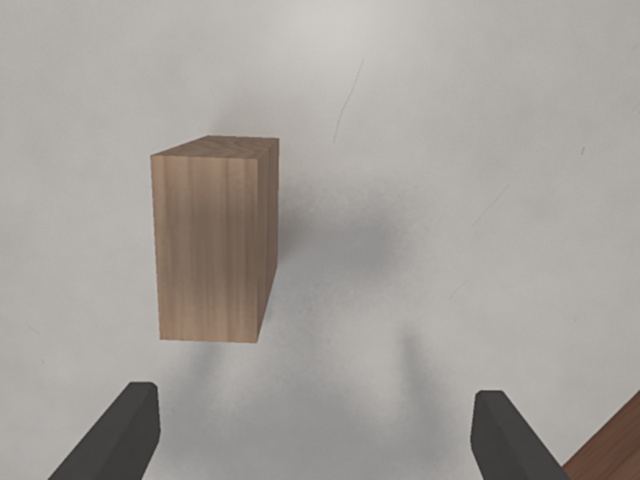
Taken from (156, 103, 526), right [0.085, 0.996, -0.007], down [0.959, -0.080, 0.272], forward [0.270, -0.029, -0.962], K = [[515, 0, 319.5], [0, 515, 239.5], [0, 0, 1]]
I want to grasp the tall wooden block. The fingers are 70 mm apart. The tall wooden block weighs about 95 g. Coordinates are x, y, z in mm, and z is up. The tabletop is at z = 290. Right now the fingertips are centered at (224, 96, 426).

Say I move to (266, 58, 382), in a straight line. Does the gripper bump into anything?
No.
